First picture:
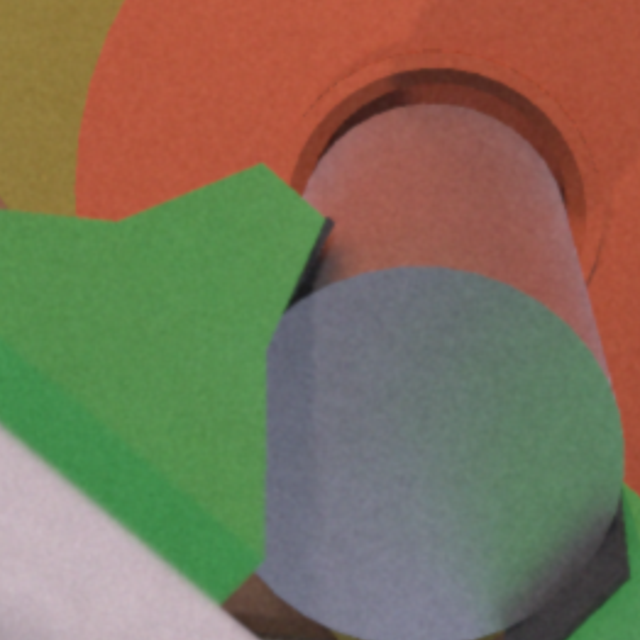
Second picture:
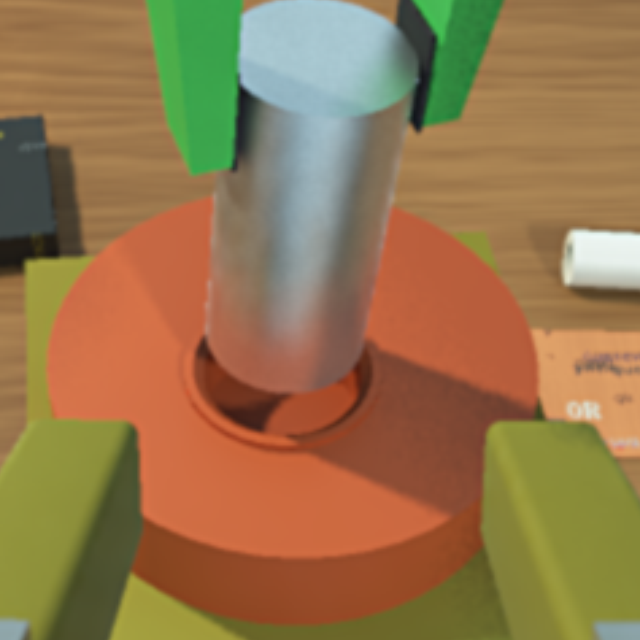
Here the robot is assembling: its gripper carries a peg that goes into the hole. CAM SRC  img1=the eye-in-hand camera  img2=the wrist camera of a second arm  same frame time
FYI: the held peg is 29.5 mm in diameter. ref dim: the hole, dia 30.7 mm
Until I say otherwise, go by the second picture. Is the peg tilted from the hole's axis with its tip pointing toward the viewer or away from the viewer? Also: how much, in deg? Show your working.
Tip at (284, 332)
50 mm back along its center line: (313, 116)
If it were straight, that would be at (294, 115)
The difference has a component of 0.2 px away from the viewer
At about 4.02 px/mm, that's 0.2 / 4.02 = 0.0 mm
Its back end leans asin(0.0 / 50) = 0° that way
Answer: 0°
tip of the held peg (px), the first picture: (432, 235)
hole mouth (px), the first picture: (437, 216)
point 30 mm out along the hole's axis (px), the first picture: (425, 278)
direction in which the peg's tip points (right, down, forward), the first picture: [-0.05, -0.24, 0.97]
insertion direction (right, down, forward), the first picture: [-0.02, -0.19, 0.98]
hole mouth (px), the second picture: (283, 366)
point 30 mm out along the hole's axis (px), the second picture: (288, 253)
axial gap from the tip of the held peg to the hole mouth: 9.8 mm
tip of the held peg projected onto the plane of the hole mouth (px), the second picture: (283, 367)
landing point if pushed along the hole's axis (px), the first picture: (436, 217)
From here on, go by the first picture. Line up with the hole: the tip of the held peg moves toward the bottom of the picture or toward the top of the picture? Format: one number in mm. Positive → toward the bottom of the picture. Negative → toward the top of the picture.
-0.1
